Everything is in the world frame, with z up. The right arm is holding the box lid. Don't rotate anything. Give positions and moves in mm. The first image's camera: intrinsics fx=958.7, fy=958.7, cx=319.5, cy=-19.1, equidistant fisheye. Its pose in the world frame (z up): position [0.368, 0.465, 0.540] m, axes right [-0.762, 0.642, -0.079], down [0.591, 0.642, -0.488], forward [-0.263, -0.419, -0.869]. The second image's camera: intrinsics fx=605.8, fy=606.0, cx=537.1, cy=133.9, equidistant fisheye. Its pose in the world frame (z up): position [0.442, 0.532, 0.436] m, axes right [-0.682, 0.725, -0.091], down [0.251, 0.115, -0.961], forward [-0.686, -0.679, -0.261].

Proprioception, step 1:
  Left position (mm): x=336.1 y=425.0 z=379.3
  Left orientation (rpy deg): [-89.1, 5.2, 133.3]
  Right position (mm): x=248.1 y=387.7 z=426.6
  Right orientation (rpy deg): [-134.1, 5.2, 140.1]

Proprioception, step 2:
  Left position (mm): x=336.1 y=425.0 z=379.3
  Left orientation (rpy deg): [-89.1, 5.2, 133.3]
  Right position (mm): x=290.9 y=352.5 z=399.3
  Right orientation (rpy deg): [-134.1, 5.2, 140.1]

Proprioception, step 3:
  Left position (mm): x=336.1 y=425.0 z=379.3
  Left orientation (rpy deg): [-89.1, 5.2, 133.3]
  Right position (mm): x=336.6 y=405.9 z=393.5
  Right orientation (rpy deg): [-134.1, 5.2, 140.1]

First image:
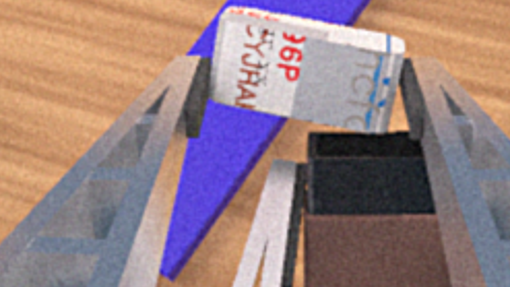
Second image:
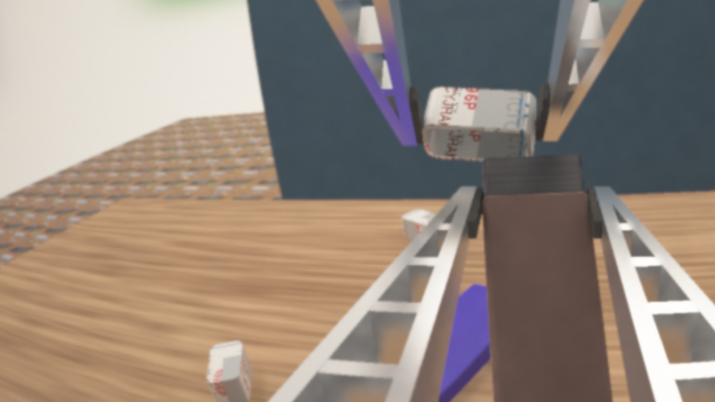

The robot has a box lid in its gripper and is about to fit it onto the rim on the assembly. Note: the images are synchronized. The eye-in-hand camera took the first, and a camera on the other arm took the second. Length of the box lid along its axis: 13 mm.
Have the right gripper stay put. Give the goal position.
x=336.6 y=405.9 z=393.5

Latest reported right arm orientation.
[-134.1, 5.2, 140.1]
